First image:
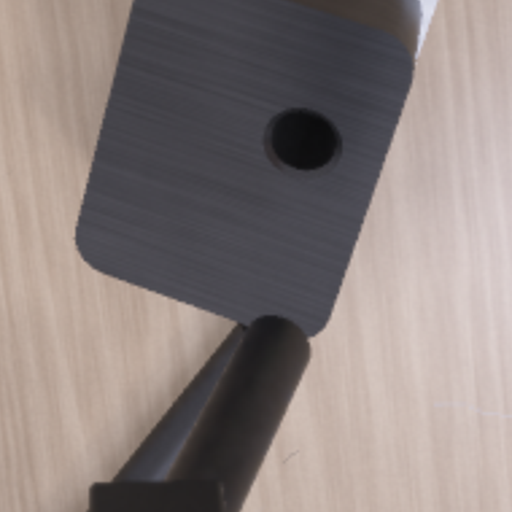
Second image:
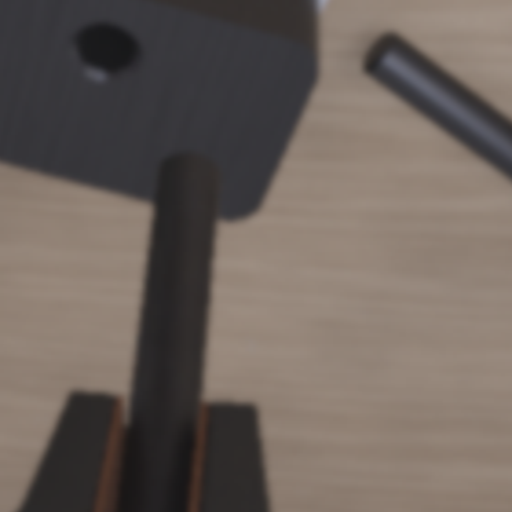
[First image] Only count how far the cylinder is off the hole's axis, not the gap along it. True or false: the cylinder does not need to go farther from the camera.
True
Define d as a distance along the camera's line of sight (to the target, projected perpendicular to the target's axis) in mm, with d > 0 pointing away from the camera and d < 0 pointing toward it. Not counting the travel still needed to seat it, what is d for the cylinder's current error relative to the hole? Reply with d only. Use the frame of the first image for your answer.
13.9
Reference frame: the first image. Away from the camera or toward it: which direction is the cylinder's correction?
Toward the camera.
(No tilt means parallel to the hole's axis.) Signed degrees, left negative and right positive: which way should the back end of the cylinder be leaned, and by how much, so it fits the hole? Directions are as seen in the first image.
+8°
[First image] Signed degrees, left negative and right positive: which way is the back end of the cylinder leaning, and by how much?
-8°
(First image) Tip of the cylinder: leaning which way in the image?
Right
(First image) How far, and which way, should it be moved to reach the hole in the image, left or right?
4.0 mm left
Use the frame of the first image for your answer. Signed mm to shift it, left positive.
4.0 mm
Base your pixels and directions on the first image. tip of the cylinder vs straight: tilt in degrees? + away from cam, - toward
-2°
